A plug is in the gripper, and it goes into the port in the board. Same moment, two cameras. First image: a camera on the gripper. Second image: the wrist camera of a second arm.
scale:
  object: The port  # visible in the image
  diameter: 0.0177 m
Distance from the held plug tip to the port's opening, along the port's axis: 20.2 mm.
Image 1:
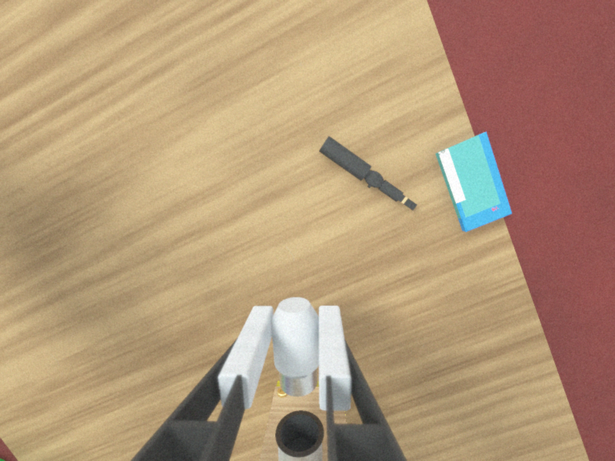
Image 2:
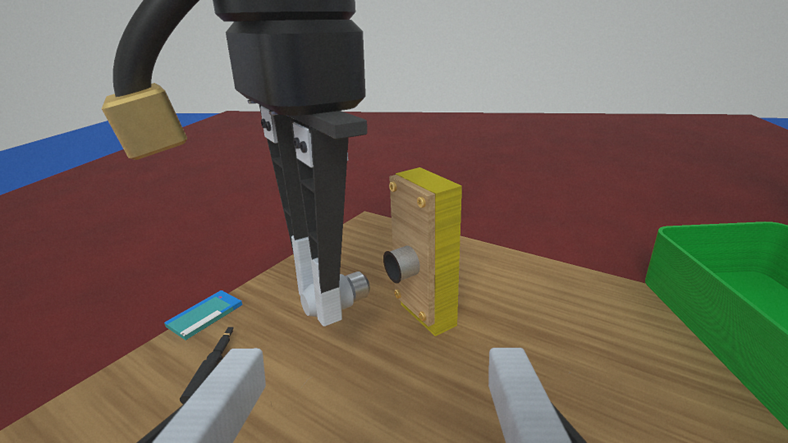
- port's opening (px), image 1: (299, 431)
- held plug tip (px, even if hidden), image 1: (299, 385)
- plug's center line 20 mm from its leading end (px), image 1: (296, 347)
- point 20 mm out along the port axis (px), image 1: (298, 393)
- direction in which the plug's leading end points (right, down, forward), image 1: [0.04, 0.98, 0.21]
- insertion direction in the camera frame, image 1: [0.02, 0.98, 0.17]
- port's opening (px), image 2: (392, 267)
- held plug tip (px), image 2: (365, 283)
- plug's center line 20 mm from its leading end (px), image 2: (336, 293)
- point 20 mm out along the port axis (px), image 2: (365, 277)
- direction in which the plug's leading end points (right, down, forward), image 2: [0.84, -0.24, 0.49]
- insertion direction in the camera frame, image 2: [0.85, -0.26, 0.46]
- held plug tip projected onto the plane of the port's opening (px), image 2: (392, 272)
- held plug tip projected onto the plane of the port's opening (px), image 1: (300, 422)
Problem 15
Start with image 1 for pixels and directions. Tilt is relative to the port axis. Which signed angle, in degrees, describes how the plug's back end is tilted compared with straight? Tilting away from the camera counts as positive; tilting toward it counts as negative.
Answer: -1.9°
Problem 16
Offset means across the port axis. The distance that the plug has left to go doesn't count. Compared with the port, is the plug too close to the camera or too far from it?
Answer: Too far
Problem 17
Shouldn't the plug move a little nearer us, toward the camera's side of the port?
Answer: Yes
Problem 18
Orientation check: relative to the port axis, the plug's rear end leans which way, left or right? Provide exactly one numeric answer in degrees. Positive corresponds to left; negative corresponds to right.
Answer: 1.2
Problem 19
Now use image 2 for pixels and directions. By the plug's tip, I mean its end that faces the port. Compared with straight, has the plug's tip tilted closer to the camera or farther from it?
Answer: Farther from the camera.
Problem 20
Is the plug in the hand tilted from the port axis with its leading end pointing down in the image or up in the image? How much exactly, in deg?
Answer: 1.0° down
